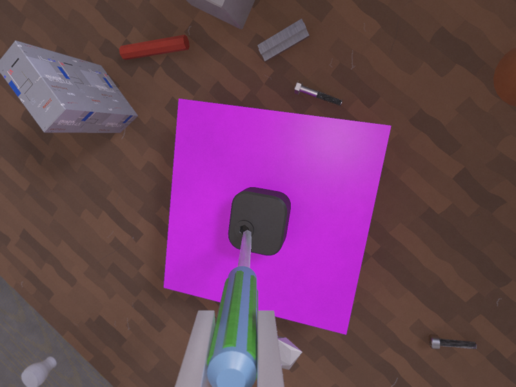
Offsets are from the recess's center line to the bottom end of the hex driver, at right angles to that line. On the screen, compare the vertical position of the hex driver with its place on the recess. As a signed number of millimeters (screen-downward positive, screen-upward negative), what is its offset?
+1.5 mm

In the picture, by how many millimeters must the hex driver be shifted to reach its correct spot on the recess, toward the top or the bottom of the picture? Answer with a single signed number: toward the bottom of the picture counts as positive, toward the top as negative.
-1.5 mm

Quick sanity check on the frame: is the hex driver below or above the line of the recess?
Below

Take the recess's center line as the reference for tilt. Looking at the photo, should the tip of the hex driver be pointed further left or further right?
It should be pointed further right.

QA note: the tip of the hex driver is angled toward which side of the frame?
Left

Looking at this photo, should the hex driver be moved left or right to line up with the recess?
It should be moved left.

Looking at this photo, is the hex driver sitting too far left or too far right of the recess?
It's sitting too far right.

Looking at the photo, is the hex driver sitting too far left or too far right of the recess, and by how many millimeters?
Too far right, 3.6 mm
